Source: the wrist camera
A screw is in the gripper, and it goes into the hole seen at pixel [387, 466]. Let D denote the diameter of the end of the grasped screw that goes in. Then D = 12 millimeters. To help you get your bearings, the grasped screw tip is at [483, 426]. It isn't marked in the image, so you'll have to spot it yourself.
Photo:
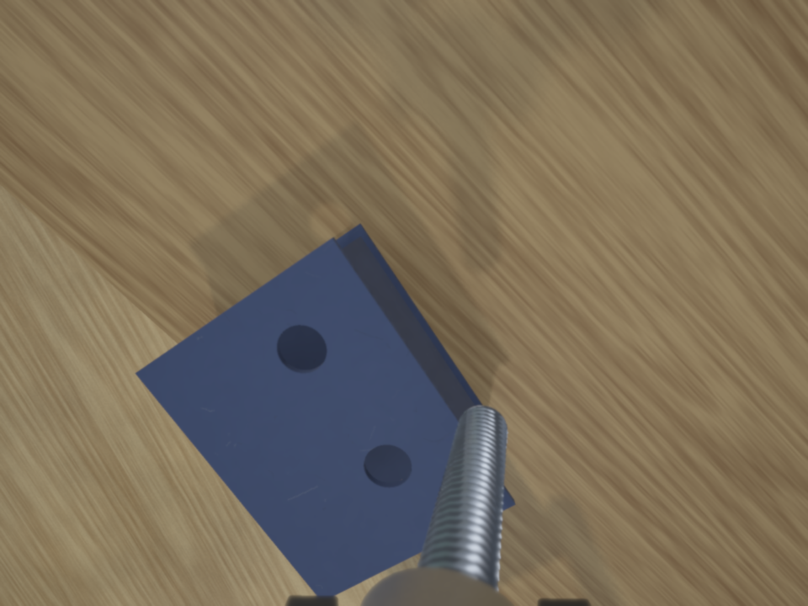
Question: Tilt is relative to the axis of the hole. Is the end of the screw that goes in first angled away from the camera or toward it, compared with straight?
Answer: away
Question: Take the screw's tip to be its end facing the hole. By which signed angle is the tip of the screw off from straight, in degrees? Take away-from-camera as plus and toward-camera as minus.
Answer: +2°
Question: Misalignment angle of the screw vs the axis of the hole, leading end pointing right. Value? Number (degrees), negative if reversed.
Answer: 10
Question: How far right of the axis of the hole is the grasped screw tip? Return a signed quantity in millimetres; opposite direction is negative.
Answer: 24
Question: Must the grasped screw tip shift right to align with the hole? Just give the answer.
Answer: No
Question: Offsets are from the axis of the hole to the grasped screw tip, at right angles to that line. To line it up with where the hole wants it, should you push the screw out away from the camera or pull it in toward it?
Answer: Push out
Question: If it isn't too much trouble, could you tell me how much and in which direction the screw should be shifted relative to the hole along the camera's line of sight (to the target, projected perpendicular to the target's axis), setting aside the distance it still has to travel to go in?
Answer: 17 mm away from the camera
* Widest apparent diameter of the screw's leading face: 49 px
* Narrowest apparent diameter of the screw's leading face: 43 px
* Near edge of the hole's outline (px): [387, 444]
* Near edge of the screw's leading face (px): [484, 404]
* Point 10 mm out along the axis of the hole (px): [383, 489]
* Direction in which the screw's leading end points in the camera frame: [0.24, -0.21, 0.95]
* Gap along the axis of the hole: 9 mm
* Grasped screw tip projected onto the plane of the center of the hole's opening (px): [479, 410]
